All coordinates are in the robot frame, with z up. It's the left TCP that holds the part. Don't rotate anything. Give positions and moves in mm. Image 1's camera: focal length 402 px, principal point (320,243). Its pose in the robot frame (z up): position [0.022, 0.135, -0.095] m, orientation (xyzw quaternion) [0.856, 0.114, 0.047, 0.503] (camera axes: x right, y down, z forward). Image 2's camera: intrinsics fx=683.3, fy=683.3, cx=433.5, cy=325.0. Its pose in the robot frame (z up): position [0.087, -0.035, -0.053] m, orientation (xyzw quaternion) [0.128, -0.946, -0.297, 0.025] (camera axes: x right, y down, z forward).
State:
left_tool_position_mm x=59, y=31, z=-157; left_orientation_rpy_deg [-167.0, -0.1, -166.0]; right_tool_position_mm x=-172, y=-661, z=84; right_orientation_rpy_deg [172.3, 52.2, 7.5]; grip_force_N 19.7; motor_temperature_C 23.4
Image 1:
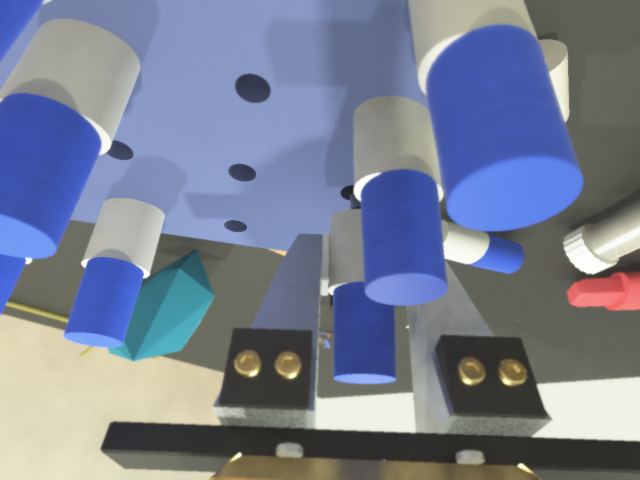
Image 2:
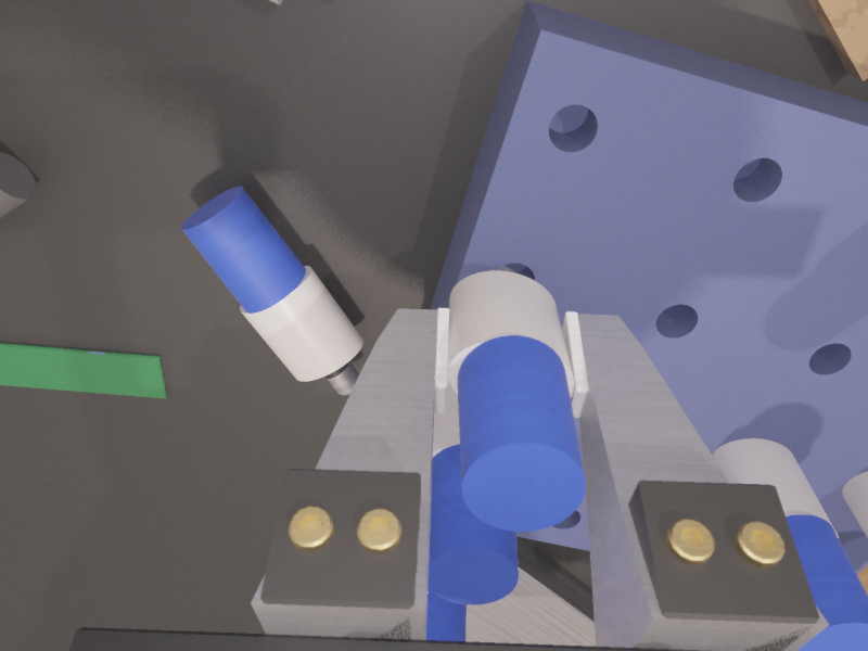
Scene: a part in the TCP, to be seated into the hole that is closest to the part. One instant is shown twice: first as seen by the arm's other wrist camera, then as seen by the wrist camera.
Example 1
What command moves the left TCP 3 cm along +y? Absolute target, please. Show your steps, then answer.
Now at x=59, y=31, z=-157
Move by x=0, y=30, z=0
x: 59 + 0 = 59
y: 31 + 30 = 61
z: -157 + 0 = -157
Final answer: x=59, y=61, z=-157
